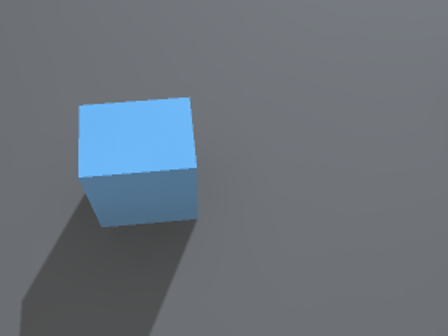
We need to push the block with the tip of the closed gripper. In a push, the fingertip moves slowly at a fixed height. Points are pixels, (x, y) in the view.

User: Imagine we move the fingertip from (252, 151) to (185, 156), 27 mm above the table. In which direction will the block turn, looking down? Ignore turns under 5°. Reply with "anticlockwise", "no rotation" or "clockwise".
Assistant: no rotation
